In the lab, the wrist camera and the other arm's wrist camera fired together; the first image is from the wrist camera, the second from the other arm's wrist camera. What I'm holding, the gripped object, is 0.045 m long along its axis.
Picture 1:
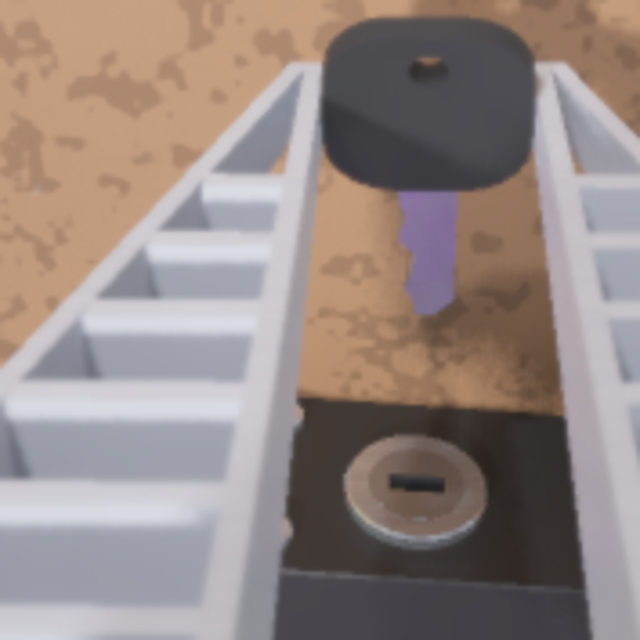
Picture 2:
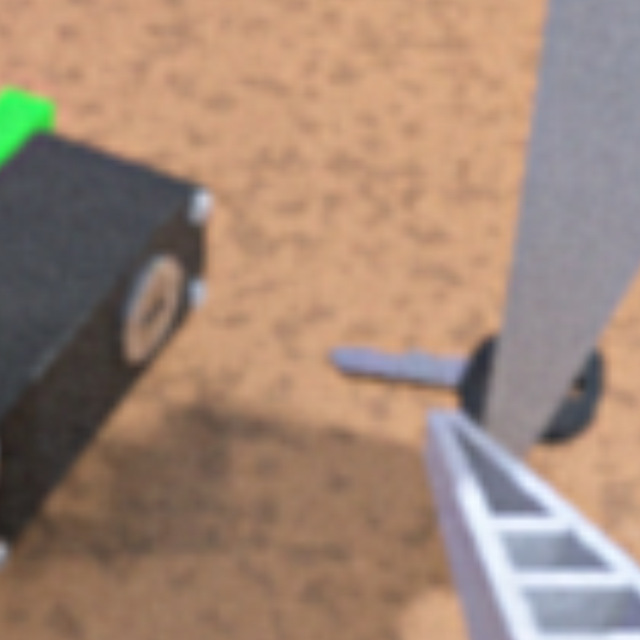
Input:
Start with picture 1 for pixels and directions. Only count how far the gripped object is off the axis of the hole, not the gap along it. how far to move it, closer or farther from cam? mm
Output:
farther, 3.8 mm

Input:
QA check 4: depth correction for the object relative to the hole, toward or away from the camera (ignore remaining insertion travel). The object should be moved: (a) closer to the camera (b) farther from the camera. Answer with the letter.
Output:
b

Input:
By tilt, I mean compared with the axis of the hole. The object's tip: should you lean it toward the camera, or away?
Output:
toward

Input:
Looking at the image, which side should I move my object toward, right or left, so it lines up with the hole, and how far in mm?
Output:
Right, 1.6 mm

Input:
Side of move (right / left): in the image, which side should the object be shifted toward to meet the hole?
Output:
Right

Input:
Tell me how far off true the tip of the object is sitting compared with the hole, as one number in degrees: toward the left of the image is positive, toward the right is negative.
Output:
-3°

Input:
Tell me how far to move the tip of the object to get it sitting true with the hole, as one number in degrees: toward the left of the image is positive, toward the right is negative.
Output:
3°
